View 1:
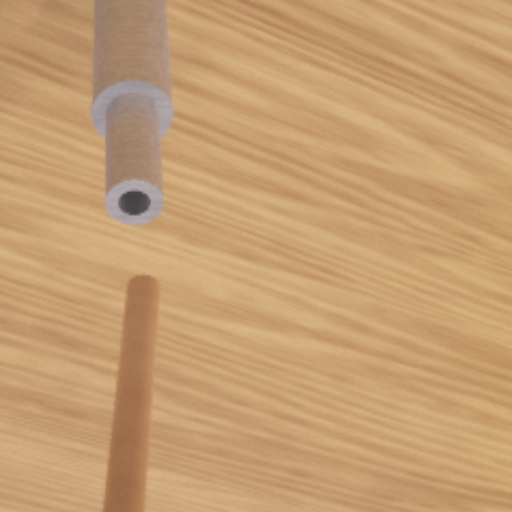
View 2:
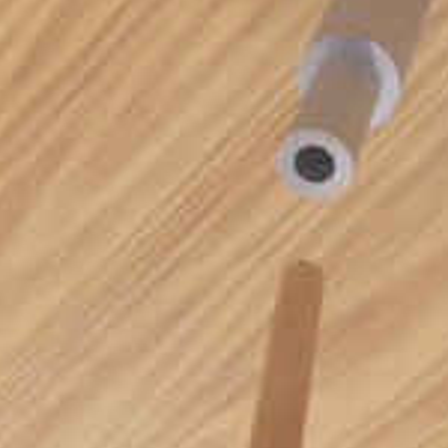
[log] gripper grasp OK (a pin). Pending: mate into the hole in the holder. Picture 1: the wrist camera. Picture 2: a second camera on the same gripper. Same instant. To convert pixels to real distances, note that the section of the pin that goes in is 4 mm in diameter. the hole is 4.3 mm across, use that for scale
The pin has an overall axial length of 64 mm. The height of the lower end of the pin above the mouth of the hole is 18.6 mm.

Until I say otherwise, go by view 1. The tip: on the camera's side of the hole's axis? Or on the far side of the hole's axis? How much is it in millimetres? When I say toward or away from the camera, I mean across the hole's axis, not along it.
3 mm to the camera's side
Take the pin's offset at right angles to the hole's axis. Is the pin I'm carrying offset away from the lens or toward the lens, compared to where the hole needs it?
It's offset toward the lens.
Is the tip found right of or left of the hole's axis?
right
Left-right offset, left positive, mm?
-1 mm
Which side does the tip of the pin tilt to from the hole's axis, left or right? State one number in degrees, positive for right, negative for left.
4
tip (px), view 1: (143, 286)
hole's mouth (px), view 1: (134, 202)
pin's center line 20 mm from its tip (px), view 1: (133, 407)
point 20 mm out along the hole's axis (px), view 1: (136, 312)
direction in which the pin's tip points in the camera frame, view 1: [0.06, -0.66, 0.74]
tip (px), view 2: (303, 278)
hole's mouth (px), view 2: (314, 164)
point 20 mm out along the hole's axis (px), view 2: (271, 268)
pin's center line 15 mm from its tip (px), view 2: (288, 369)
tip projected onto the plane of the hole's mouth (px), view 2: (339, 180)
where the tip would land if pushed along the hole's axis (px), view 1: (141, 185)
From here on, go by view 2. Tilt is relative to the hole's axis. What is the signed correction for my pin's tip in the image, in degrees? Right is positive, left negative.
6°
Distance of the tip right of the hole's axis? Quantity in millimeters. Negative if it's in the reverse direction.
3
